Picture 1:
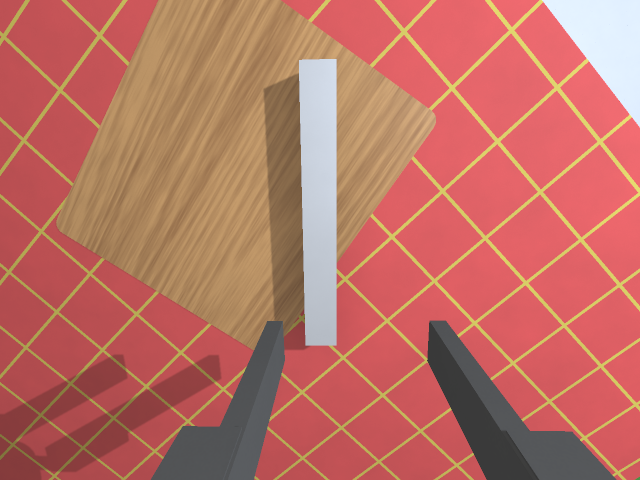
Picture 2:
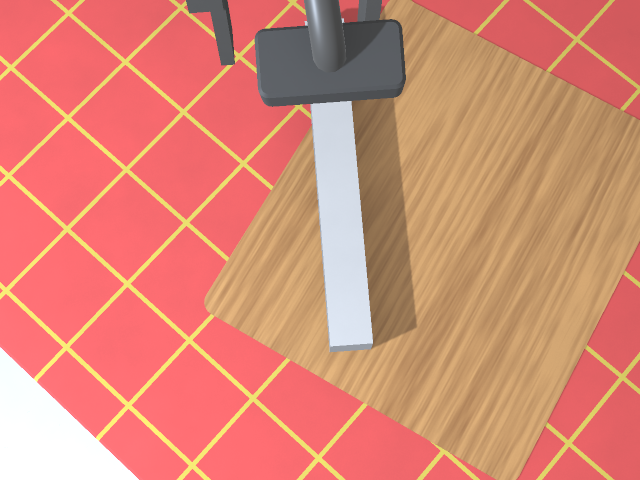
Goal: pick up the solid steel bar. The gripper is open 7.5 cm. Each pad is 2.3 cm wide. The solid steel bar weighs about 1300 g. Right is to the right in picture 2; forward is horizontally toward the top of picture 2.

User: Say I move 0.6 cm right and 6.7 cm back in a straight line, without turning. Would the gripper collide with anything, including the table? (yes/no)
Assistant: no
